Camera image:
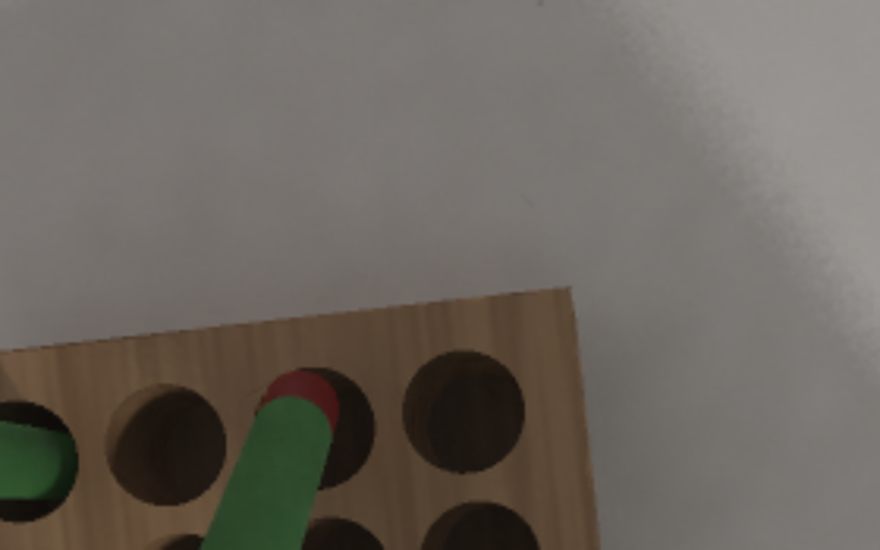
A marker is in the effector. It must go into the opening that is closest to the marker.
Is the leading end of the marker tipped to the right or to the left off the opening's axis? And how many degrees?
left, 4°
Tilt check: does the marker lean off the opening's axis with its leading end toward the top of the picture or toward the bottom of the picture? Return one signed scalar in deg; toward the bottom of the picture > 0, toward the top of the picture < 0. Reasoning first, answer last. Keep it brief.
Leading end at (302, 404)
50 mm back along its center line: (254, 541)
If it were straight, that would be at (218, 368)
The difference has a component of 171.1 px toward the bottom of the picture
At about 8.27 px/mm, that's 171.1 / 8.27 = 20.7 mm
Its tail end leans asin(20.7 / 50) = 24° that way, so its leading end points toward the top of the picture
Answer: -24
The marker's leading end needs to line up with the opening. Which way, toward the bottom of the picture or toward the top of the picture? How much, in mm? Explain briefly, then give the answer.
Leading end at (302, 404), opening at (314, 428)
Gap along the axis ≈ 3.0 mm
Pushed straight in, it lands at (306, 406)
Its miss has a component of 22.6 px toward the top of the picture
Scale that way ≈ 6.54 px/mm
Offset = 22.6 / 6.54 = 3.5 mm
Answer: down, 3.5 mm
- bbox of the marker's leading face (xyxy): [271, 375, 332, 433]
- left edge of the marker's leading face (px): (271, 405)
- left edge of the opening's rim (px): (253, 428)
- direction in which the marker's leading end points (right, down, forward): [-0.04, -0.45, 0.89]
